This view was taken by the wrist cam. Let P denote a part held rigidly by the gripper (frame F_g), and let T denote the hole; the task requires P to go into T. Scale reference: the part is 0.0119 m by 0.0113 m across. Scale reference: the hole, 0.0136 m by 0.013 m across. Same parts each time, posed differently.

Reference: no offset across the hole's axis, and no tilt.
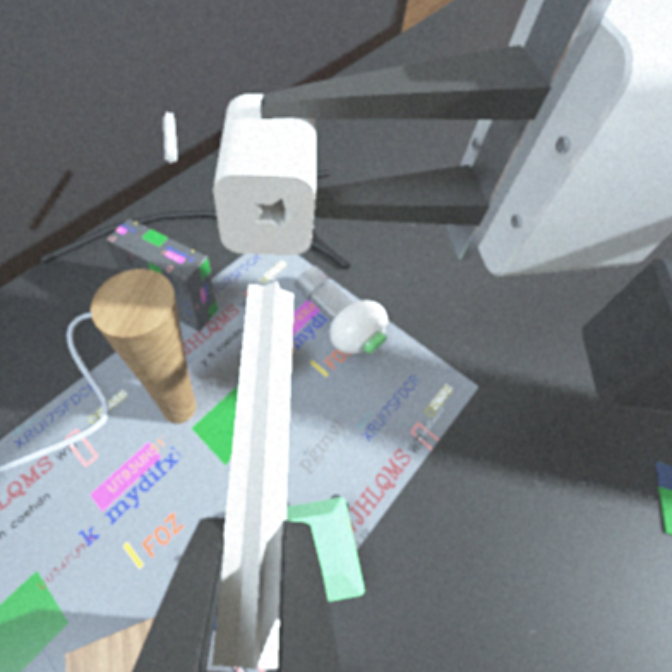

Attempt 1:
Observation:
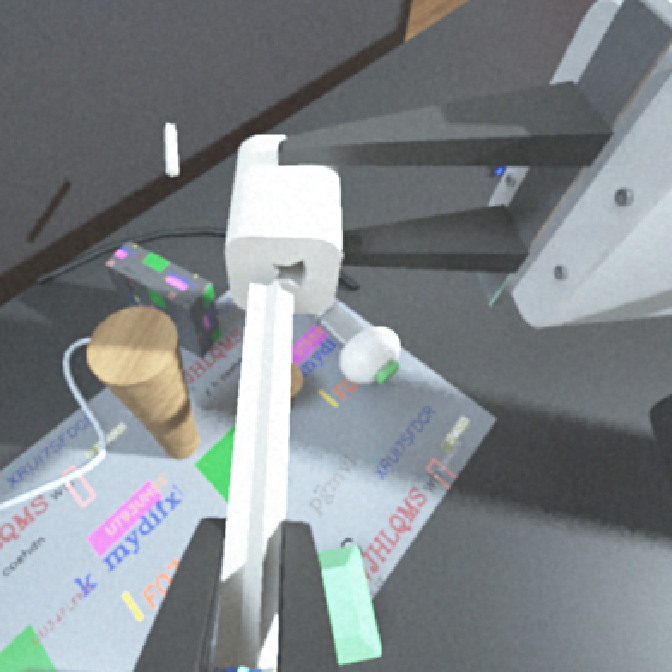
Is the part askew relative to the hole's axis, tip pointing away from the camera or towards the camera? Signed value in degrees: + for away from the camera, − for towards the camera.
0.0
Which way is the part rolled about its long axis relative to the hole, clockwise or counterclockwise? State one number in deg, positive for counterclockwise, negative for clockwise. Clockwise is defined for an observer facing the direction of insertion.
-5.6
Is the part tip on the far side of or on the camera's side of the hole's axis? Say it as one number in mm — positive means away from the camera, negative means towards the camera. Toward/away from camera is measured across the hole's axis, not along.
4.1
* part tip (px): (269, 293)
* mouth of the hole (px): (293, 274)
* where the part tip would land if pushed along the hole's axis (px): (269, 281)

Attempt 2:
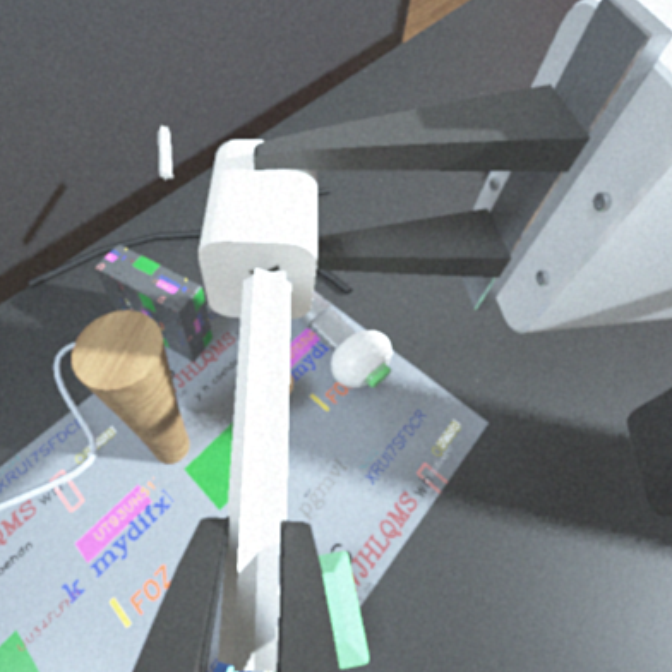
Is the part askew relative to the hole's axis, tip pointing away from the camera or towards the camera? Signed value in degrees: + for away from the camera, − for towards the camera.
-8.7
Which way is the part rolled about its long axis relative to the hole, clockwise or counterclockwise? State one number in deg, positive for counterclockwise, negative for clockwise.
-26.4
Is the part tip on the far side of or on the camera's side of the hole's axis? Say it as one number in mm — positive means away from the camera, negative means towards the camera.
-4.1
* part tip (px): (268, 278)
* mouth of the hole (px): (269, 279)
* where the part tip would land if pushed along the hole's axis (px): (268, 270)

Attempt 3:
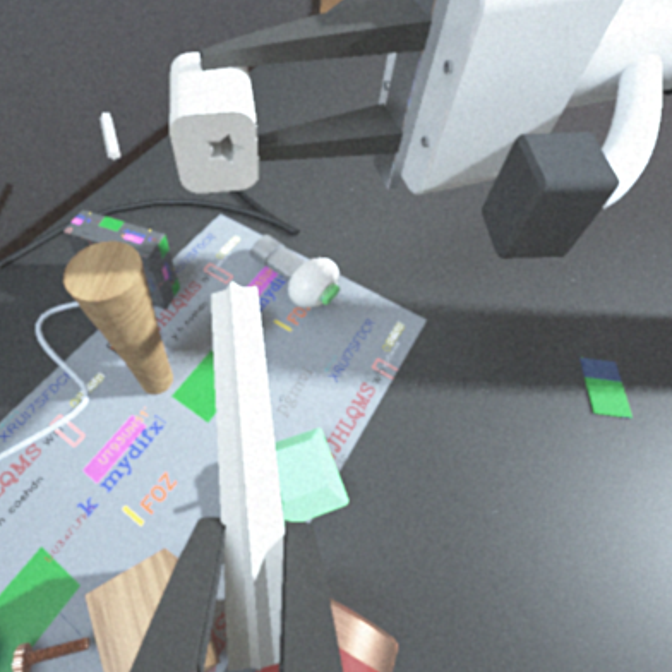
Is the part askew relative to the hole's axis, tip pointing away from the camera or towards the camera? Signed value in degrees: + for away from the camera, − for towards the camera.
0.0
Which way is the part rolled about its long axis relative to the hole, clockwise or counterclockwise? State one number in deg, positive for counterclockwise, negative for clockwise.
22.7
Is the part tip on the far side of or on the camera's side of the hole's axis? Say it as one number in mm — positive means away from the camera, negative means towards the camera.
-5.6
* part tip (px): (235, 294)
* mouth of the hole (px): (224, 149)
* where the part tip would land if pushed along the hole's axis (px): (222, 136)

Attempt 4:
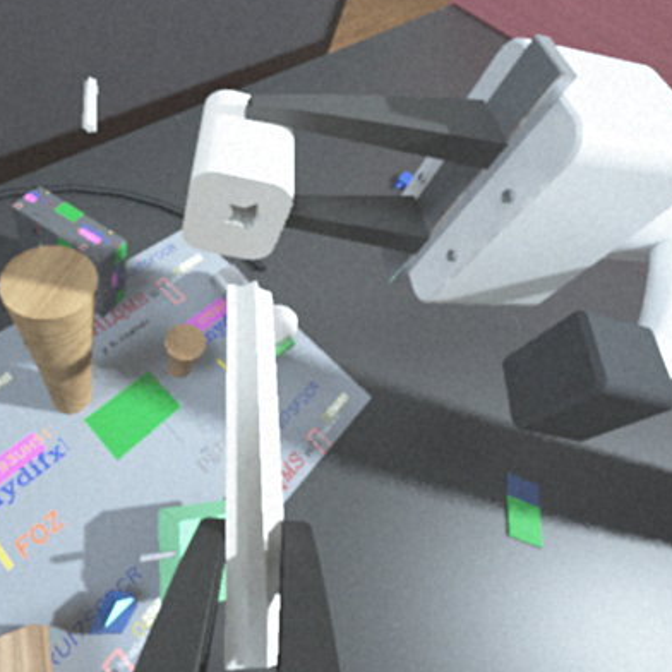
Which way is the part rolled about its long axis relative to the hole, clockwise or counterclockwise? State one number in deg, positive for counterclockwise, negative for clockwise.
9.4
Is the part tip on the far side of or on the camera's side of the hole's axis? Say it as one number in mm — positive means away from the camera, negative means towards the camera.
0.4
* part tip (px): (247, 293)
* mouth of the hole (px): (245, 216)
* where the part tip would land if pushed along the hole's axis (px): (252, 218)

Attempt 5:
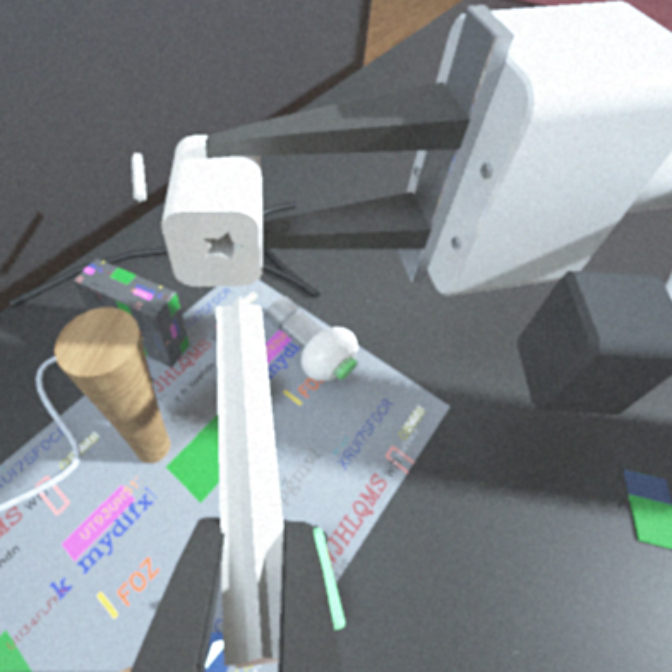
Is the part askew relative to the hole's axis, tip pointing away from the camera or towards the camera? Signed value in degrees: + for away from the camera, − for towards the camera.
5.7
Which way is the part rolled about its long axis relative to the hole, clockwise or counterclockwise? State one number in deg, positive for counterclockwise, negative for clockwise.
12.1
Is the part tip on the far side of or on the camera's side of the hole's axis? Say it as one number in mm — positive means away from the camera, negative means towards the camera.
-1.8
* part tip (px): (238, 311)
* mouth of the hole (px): (223, 246)
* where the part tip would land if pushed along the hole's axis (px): (241, 244)
